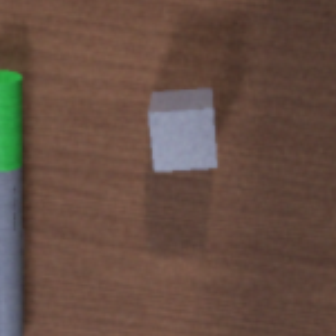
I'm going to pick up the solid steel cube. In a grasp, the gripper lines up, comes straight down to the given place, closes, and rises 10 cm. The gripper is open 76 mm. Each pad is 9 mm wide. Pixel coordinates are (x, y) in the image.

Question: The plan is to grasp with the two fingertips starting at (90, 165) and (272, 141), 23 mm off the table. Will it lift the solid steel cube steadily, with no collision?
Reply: Yes.
